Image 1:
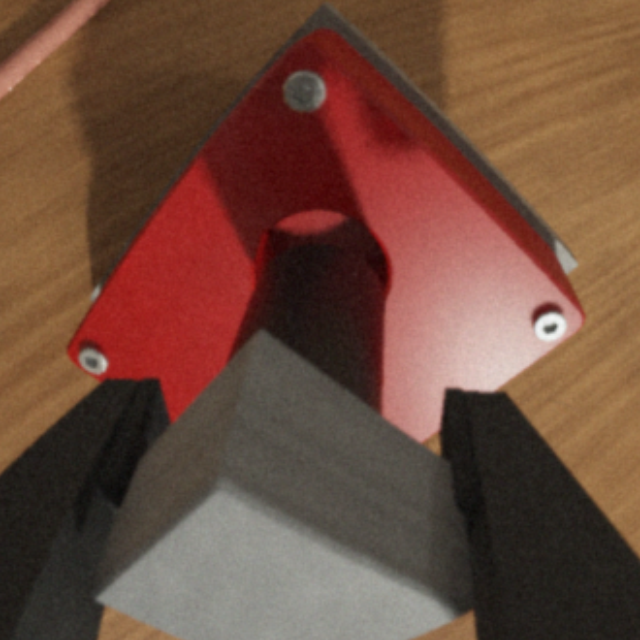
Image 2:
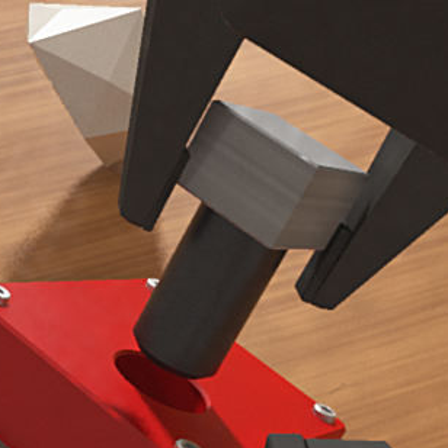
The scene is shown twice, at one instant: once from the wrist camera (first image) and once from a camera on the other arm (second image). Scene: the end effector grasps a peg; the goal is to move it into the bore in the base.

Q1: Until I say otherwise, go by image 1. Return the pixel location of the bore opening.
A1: [320, 275]

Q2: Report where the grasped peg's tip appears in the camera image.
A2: [320, 296]

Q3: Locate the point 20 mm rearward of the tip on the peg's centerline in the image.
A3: [302, 388]

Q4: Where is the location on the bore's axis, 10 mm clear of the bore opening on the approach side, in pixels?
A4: [311, 312]

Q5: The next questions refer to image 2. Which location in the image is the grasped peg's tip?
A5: [170, 358]

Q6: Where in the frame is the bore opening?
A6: [162, 380]

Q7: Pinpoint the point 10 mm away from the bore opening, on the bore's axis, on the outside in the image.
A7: [185, 338]

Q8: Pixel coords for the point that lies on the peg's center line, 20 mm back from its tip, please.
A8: [219, 271]

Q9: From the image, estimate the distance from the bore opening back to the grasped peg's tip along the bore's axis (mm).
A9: 5

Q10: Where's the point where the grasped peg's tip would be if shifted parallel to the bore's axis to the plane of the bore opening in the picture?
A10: [159, 378]

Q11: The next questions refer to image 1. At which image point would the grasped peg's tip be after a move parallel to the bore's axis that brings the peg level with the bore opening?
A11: [324, 279]
